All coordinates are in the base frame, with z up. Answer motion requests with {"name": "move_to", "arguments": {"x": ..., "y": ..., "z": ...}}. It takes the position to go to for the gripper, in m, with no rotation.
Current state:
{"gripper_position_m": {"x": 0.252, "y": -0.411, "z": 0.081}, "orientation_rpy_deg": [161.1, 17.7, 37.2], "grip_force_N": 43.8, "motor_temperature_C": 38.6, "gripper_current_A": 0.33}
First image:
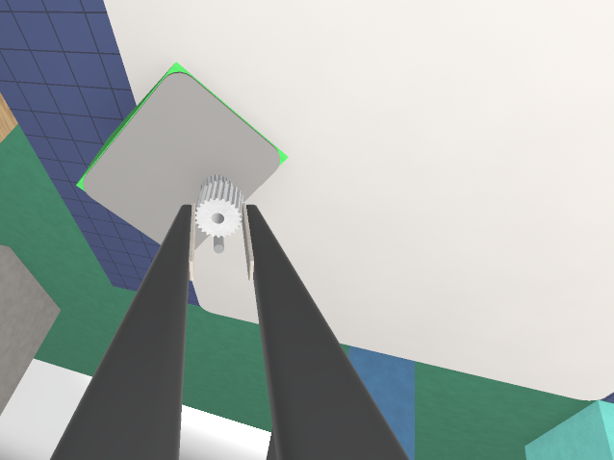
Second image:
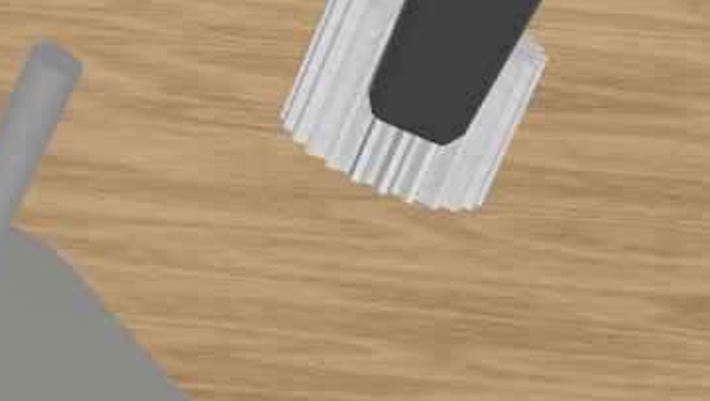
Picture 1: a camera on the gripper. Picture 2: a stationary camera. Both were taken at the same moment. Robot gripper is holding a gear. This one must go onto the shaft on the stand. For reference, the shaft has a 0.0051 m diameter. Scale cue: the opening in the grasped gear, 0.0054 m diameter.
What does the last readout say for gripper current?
0.33 A
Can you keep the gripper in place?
{"name": "move_to", "arguments": {"x": 0.252, "y": -0.411, "z": 0.081}}
